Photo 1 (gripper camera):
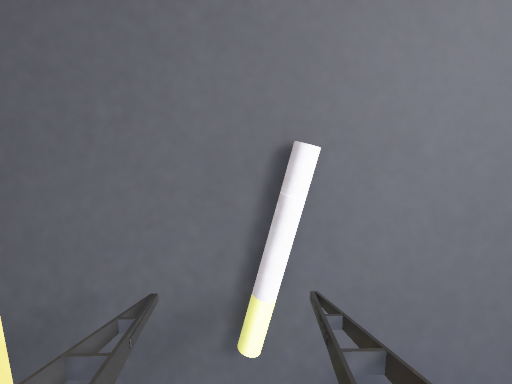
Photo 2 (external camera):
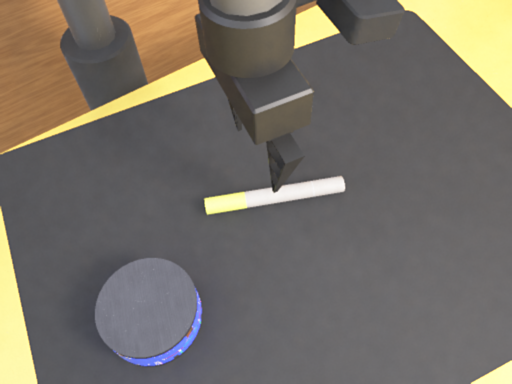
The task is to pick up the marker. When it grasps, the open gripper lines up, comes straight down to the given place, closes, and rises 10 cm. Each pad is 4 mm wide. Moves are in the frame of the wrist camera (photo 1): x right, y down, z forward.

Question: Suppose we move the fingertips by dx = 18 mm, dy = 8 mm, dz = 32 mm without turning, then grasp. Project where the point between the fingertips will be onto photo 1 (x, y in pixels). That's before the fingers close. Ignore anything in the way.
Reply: (266, 290)

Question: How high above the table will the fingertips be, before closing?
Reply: 15 mm

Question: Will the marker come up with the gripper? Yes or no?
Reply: No
